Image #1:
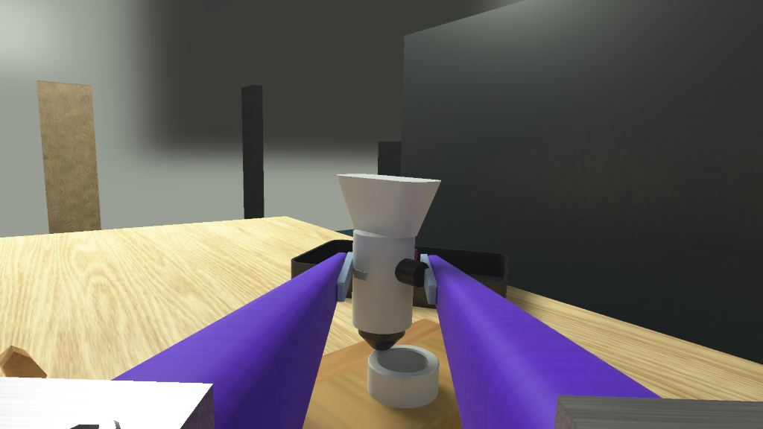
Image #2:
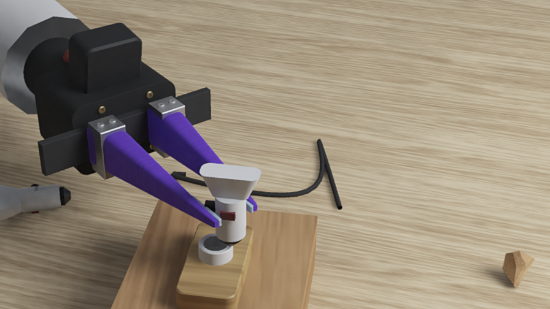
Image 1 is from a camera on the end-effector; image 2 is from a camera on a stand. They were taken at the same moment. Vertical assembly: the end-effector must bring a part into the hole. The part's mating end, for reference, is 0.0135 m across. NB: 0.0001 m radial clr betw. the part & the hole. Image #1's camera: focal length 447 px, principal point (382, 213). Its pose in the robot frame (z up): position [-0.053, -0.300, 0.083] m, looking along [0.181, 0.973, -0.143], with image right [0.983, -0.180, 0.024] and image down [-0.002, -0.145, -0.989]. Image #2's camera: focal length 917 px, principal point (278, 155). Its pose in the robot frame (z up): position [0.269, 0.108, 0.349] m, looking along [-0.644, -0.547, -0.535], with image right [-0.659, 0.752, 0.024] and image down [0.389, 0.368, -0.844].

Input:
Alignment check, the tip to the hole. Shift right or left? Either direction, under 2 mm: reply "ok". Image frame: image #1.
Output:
right
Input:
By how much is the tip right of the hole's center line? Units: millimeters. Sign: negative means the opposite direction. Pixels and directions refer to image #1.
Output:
-6.4
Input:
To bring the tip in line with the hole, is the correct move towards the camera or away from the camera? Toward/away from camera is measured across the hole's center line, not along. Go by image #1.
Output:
towards
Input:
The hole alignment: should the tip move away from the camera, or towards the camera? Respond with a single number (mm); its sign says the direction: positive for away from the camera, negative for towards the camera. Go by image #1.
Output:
-5.9
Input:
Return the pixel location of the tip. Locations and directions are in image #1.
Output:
(381, 346)
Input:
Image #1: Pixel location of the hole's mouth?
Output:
(403, 359)
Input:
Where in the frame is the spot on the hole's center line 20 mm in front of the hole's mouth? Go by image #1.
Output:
(405, 289)
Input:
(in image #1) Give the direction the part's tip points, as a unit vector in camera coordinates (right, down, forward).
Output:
[-0.02, 0.99, 0.14]
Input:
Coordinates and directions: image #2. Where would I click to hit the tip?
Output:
(230, 243)
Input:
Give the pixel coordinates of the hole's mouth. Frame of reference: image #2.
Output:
(215, 243)
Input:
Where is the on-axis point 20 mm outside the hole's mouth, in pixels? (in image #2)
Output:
(215, 214)
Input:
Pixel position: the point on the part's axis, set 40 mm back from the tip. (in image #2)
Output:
(230, 185)
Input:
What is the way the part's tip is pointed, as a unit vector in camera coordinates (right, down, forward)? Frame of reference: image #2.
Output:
[-0.02, 0.84, 0.54]
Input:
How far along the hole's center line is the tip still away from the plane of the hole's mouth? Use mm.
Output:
0.9 mm
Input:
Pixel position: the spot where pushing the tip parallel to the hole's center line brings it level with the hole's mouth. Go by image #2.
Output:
(230, 244)
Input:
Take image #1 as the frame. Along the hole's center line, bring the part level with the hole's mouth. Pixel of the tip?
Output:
(381, 349)
